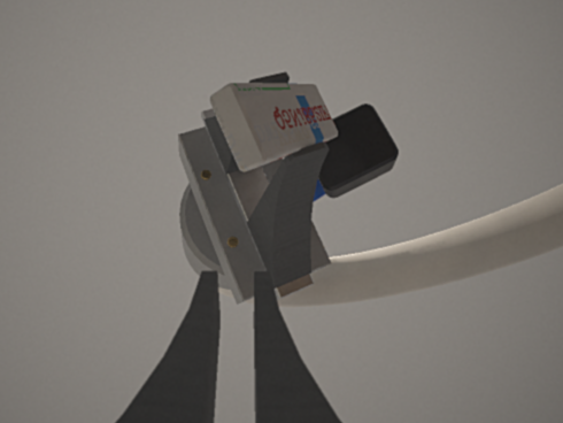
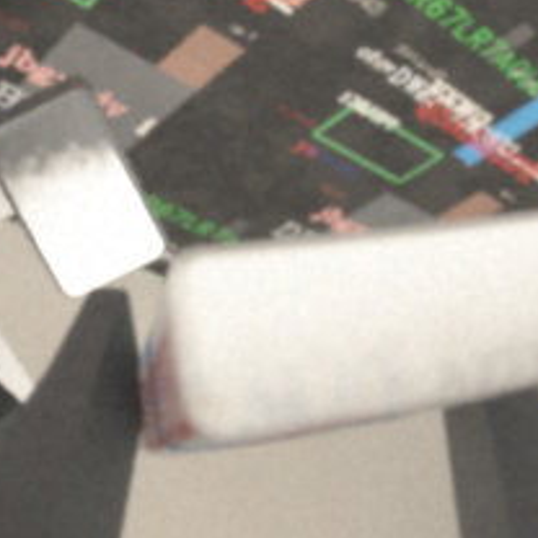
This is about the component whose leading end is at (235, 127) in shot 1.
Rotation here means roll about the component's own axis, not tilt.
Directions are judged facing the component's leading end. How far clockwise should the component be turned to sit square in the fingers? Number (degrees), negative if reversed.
-9.9

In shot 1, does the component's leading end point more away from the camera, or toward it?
toward

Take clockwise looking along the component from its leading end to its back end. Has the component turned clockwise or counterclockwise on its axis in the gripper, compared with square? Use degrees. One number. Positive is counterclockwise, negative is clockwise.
-9.9
